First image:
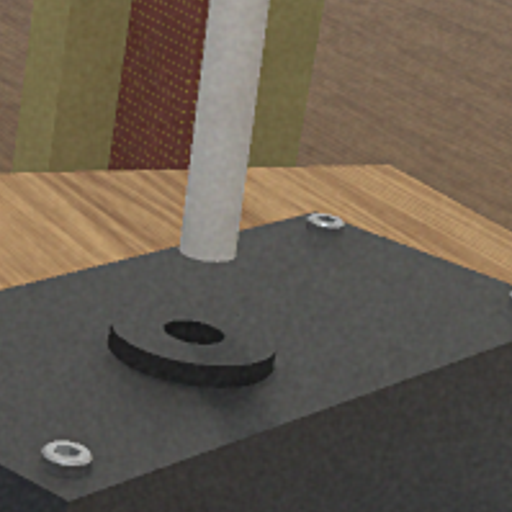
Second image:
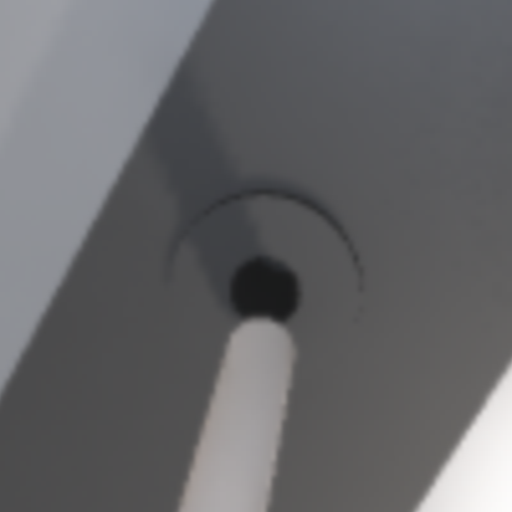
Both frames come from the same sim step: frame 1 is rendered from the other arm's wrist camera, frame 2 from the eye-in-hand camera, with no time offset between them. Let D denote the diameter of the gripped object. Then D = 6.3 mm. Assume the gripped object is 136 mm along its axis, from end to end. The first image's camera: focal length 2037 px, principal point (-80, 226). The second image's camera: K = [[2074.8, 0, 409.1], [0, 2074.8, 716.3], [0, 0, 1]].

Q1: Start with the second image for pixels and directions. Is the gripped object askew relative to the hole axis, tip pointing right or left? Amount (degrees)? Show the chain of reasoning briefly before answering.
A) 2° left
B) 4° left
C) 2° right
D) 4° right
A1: Tip at (260, 352)
30 mm back along its center line: (238, 446)
If it were straight, that would be at (226, 446)
The difference has a component of 11.6 px right
At about 12.18 px/mm, that's 11.6 / 12.18 = 1.0 mm
Its tail end leans asin(1.0 / 30) = 2° that way, so its tip points left
So: A
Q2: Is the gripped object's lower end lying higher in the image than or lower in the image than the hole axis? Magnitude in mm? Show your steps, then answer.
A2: Tip at (260, 352), hole at (265, 292)
Gap along the axis ≈ 8.3 mm
Pushed straight in, it lands at (268, 330)
Its miss has a component of 38.2 px down in the image
Scale that way ≈ 10.08 px/mm
Offset = 38.2 / 10.08 = 3.8 mm
So: 3.8 mm lower
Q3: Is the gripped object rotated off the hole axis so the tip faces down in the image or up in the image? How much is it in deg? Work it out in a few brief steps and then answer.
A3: Tip at (260, 352)
30 mm back along its center line: (238, 446)
If it were straight, that would be at (226, 446)
The difference has a component of 0.7 px down in the image
At about 11.77 px/mm, that's 0.7 / 11.77 = 0.1 mm
Its tail end leans asin(0.1 / 30) = 0° that way
So: 0°
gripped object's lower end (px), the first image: (207, 252)
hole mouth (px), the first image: (193, 332)
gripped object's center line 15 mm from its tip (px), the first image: (223, 124)
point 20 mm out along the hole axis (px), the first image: (221, 162)
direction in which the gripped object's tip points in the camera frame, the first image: [-0.08, 0.95, 0.32]
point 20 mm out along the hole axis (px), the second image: (244, 344)
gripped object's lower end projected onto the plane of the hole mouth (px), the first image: (196, 320)
